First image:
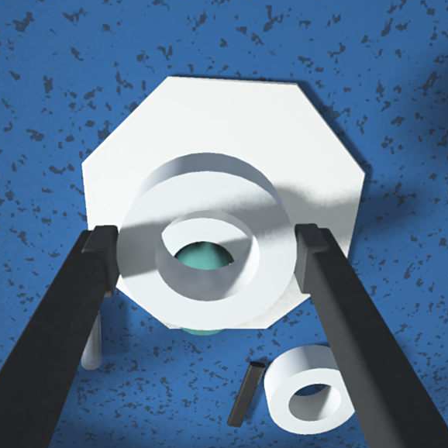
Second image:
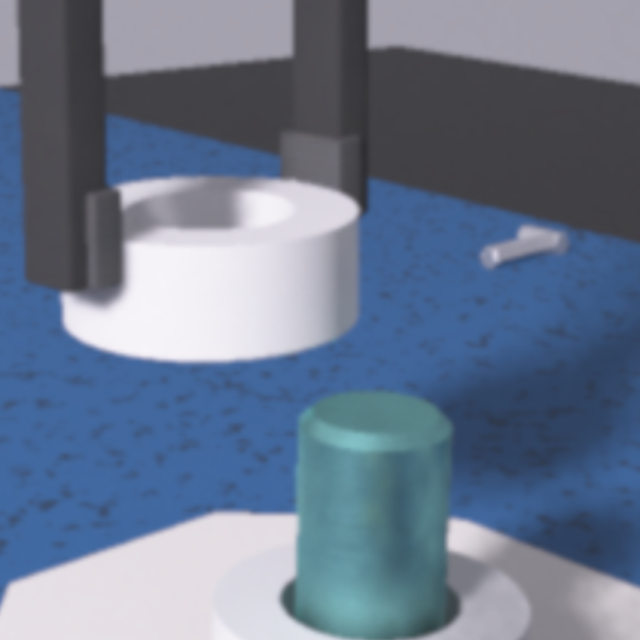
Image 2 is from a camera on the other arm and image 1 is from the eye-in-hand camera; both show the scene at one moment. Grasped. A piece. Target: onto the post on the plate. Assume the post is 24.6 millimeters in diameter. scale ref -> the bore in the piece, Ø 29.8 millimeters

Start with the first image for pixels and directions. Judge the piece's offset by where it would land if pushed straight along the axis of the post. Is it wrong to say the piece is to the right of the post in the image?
No
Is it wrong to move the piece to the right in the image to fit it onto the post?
Yes
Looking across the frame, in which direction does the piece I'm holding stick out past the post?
To the right.
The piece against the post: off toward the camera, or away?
toward the camera
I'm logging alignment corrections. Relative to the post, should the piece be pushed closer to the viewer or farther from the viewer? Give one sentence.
It should be pushed farther from the viewer.
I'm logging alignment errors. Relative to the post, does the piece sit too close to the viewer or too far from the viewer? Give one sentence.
It sits too close to the viewer.
